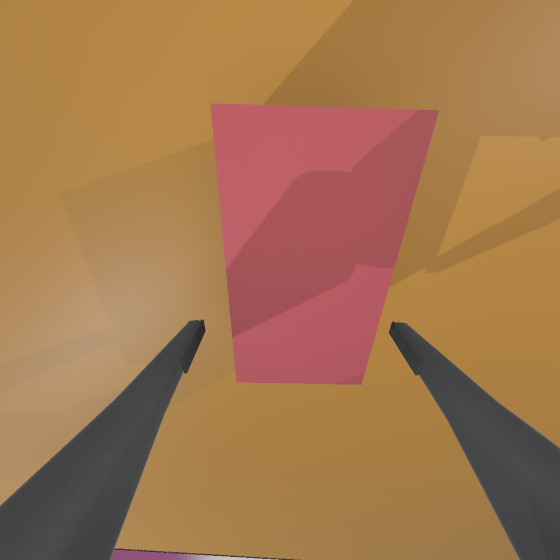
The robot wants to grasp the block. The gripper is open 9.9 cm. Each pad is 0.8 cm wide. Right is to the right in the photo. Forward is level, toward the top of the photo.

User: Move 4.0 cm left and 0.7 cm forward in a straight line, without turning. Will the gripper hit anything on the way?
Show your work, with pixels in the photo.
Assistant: Path of the gripper's tip: [297, 325] to [220, 315]
Height above the table: 2.9 cm to 2.9 cm
After 2.0 cm, a finger hits the block at [371, 350].
Answer: Yes
